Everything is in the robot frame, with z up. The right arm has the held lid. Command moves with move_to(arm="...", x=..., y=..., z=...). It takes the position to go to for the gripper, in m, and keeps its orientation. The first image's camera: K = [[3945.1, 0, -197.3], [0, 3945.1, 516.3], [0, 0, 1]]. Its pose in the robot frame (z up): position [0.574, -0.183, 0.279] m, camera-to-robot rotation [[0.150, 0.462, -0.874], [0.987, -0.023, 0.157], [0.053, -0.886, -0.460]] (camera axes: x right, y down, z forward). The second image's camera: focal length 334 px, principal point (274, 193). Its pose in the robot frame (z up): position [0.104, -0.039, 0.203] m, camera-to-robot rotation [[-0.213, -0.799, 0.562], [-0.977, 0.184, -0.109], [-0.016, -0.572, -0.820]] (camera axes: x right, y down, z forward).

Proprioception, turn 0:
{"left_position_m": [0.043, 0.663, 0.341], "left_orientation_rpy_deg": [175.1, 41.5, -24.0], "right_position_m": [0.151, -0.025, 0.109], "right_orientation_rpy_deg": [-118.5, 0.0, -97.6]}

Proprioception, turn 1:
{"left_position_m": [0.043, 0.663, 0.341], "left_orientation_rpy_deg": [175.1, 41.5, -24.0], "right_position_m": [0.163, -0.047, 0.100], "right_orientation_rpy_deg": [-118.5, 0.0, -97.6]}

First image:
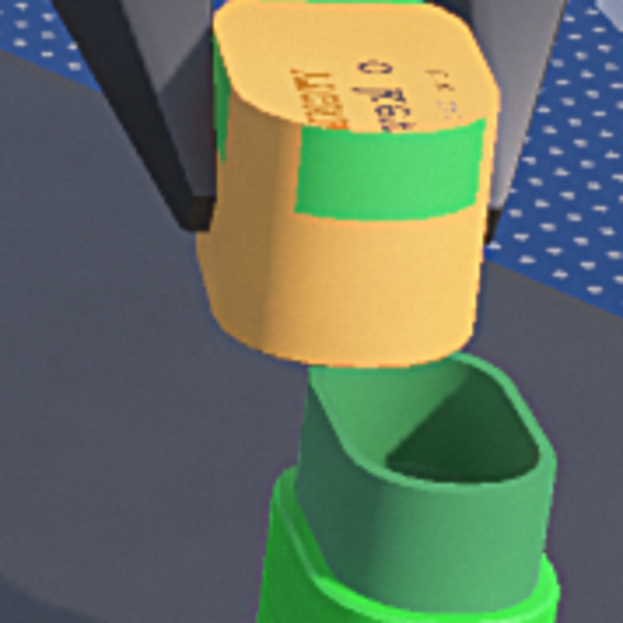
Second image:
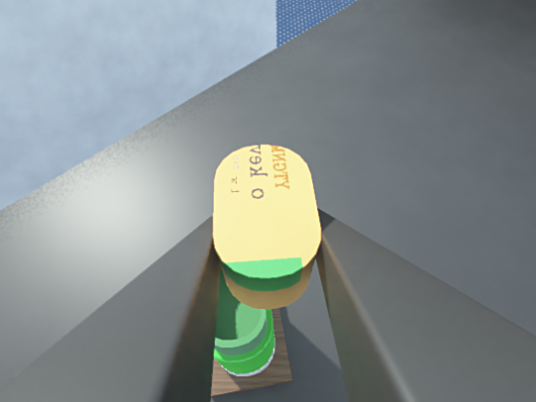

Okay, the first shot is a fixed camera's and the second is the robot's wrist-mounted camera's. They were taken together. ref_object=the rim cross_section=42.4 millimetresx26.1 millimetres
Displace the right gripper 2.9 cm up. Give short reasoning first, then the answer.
Now at [0.163, -0.047, 0.100]
Move by [0.000, 0.000, 0.029]
x: 0.163 + 0.000 = 0.163
y: -0.047 + 0.000 = -0.047
z: 0.100 + 0.029 = 0.129
Answer: move_to(arm="right", x=0.163, y=-0.047, z=0.129)
